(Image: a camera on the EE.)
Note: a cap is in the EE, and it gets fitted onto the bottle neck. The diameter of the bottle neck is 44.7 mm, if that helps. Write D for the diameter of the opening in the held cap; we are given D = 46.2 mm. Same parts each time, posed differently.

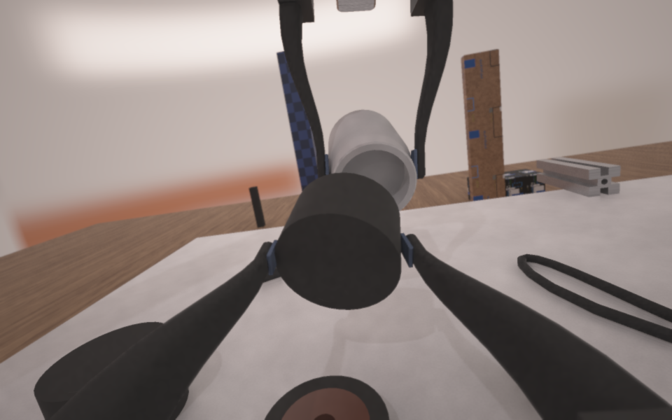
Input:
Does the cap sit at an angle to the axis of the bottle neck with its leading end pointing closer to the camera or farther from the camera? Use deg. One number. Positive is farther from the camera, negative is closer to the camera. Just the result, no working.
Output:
-4
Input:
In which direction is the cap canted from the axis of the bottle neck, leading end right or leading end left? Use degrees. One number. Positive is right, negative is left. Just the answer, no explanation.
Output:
+11
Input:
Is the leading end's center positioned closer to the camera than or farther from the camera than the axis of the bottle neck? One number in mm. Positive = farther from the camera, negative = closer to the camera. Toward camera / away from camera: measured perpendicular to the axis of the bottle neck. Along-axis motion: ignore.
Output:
+4.7
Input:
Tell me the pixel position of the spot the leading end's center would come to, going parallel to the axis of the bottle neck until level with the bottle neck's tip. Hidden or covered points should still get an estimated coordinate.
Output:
(344, 198)

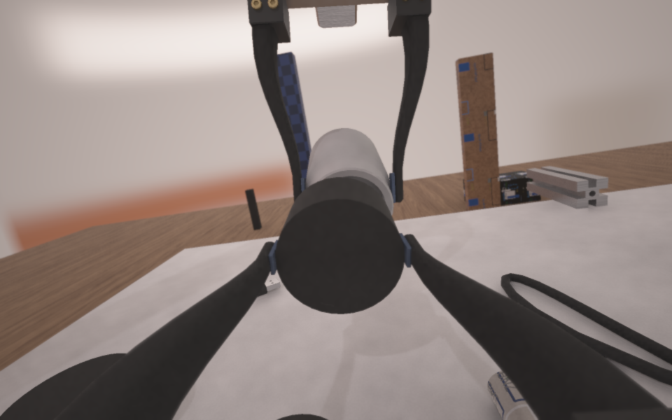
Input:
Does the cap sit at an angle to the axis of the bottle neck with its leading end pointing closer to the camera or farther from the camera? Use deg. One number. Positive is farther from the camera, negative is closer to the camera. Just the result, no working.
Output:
+8
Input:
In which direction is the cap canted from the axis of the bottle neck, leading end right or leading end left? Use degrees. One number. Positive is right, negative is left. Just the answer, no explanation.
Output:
+1
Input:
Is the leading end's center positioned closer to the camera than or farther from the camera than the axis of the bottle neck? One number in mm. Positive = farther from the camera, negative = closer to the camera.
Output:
+1.6
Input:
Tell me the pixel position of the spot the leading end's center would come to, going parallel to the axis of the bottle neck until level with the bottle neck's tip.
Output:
(338, 213)

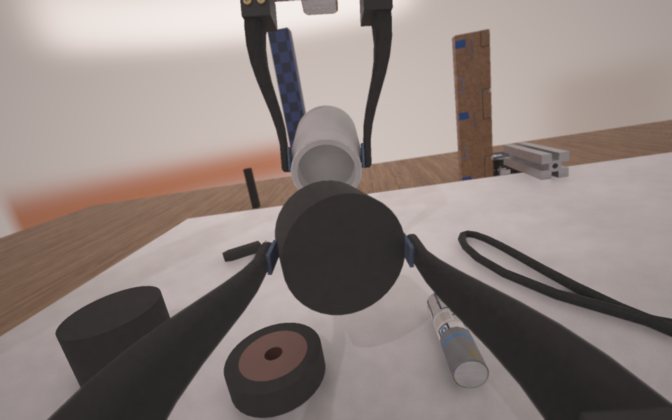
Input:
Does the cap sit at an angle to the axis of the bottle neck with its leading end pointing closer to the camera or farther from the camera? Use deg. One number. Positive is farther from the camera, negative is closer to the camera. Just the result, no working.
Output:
+17
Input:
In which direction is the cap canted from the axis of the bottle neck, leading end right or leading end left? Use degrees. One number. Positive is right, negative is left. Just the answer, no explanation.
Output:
-13
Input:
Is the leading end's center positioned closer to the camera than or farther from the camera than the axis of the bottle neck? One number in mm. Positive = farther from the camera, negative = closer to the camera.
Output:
+3.3
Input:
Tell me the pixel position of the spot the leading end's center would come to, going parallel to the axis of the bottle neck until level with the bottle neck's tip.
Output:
(327, 177)

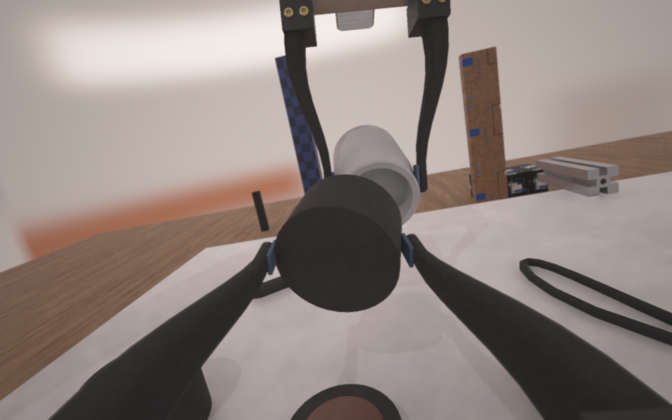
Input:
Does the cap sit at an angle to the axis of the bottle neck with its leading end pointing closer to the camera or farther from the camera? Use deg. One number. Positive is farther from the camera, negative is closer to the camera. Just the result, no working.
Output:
+3
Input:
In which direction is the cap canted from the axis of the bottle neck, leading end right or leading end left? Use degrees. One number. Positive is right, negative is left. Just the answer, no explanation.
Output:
+12
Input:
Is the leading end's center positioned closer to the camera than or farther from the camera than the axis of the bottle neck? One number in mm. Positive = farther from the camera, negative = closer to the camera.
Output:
-5.5
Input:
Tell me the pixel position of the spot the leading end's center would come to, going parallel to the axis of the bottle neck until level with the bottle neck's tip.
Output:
(345, 197)

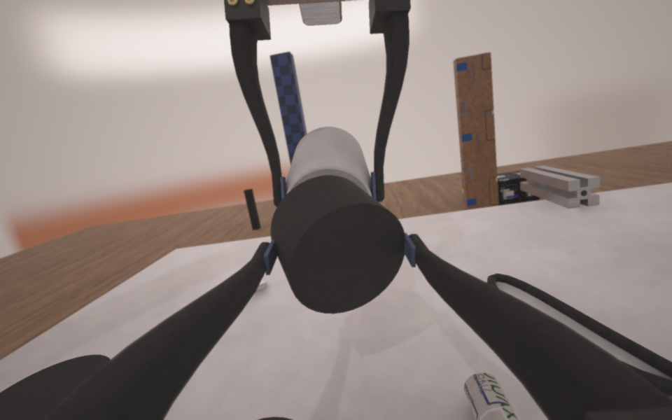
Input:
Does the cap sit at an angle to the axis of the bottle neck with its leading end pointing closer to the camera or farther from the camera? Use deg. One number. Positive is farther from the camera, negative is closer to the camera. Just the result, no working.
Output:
+2
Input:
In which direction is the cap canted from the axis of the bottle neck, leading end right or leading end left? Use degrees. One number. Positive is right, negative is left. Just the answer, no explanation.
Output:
-21
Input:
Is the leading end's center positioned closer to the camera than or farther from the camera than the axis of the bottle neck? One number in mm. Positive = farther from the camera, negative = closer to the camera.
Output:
+1.6
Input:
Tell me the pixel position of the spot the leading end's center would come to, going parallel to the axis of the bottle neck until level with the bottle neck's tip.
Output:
(323, 211)

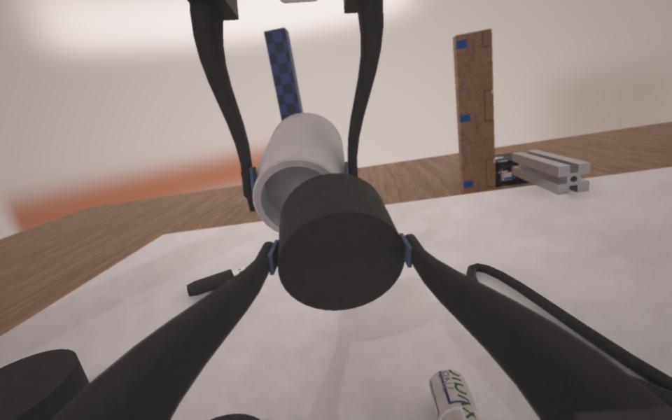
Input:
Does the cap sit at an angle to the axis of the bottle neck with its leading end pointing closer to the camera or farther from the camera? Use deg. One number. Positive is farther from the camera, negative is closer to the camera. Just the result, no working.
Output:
0
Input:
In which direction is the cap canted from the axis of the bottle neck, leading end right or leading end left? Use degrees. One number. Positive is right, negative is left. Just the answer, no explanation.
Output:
-6
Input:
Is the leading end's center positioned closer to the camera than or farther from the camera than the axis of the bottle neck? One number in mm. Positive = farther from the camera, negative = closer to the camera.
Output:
+3.7
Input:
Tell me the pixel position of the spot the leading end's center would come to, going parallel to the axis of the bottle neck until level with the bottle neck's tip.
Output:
(332, 209)

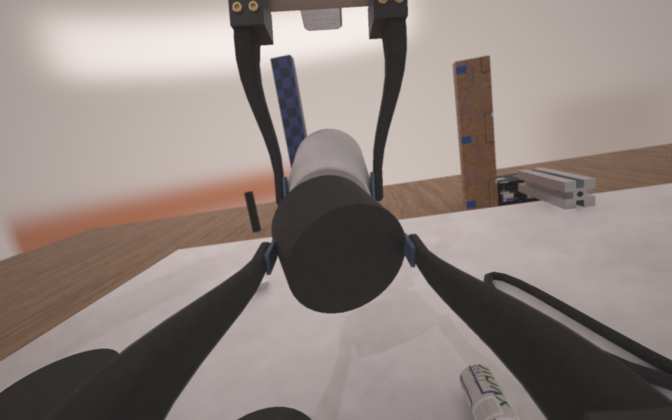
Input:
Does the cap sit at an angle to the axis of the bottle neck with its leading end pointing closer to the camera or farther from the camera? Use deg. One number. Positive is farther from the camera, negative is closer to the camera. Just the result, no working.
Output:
+1
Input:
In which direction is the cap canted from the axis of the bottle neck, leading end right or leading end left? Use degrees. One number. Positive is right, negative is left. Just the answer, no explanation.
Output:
-19
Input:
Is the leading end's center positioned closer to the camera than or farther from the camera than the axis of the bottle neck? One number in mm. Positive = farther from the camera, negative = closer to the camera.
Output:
-0.3
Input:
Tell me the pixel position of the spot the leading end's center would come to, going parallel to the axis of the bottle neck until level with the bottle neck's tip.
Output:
(324, 207)

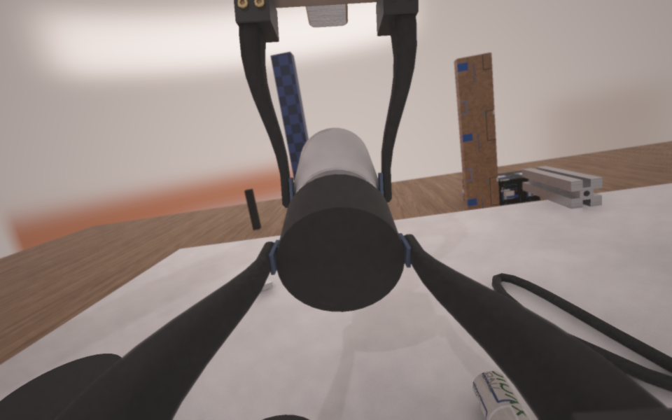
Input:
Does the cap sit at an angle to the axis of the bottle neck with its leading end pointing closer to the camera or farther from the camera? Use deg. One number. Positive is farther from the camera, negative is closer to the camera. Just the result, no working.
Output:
0
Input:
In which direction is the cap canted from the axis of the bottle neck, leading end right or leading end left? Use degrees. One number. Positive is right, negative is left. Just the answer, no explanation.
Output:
0
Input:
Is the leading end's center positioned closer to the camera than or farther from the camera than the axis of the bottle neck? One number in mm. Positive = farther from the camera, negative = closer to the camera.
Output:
0.0
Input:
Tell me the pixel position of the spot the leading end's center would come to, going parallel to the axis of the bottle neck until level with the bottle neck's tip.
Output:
(337, 209)
